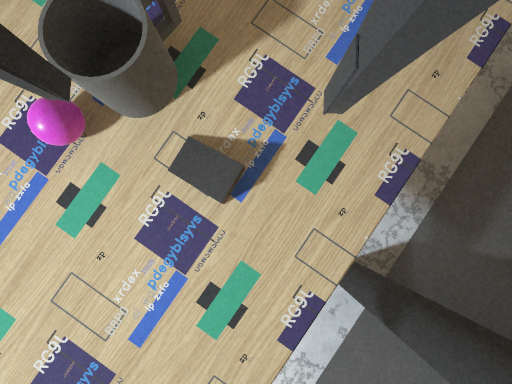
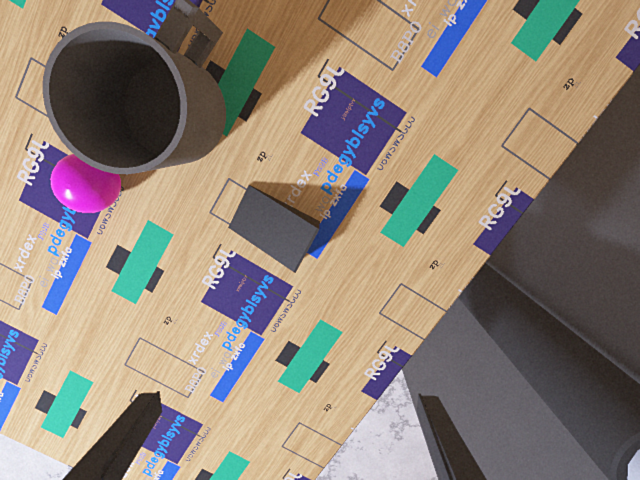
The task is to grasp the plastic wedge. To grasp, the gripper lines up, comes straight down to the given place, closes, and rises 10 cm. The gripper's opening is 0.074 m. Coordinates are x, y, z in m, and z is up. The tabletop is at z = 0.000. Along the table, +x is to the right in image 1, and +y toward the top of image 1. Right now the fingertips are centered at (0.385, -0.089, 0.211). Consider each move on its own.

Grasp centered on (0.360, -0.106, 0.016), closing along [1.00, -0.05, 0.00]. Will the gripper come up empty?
Yes.

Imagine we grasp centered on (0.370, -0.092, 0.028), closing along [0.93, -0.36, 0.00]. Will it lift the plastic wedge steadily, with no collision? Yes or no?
No

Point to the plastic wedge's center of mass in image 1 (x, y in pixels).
(213, 173)

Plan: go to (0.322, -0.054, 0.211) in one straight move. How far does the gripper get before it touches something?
All the way
